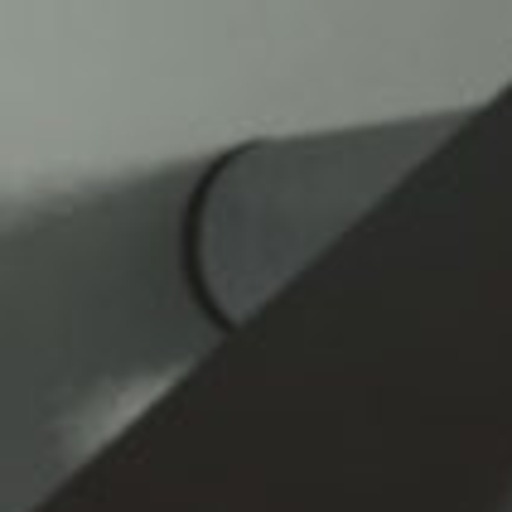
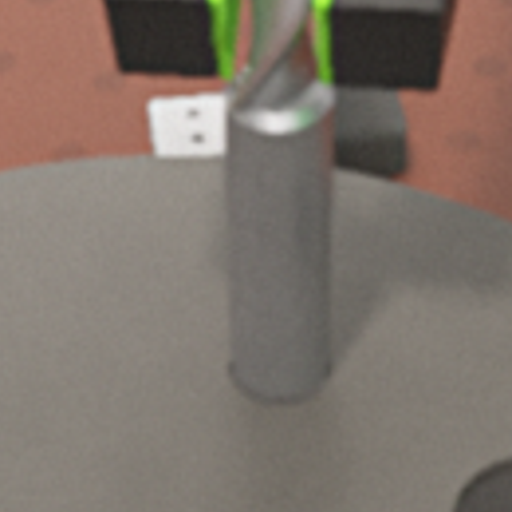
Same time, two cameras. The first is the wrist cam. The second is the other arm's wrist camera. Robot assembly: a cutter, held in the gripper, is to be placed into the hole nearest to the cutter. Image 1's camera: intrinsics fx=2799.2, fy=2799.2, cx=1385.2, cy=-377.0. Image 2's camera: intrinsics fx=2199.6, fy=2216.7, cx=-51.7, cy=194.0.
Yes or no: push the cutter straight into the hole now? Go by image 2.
Yes. It's lined up and straight, so slide it straight in.
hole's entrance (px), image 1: (266, 240)
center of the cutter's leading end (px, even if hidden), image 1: (269, 239)
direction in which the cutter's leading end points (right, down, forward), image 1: [-0.87, 0.20, 0.45]
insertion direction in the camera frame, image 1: [-0.87, 0.20, 0.45]
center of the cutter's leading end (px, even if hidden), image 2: (279, 367)
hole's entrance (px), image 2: (279, 368)
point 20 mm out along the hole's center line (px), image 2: (279, 230)
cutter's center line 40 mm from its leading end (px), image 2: (277, 73)
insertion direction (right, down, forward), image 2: [0.10, 0.75, 0.65]
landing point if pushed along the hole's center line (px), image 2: (279, 368)
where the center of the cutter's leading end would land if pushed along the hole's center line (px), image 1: (267, 240)

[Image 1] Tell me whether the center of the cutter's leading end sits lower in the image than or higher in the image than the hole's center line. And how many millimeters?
0.0 mm

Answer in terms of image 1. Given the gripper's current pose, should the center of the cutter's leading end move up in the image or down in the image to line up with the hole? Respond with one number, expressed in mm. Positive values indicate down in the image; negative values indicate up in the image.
0.0
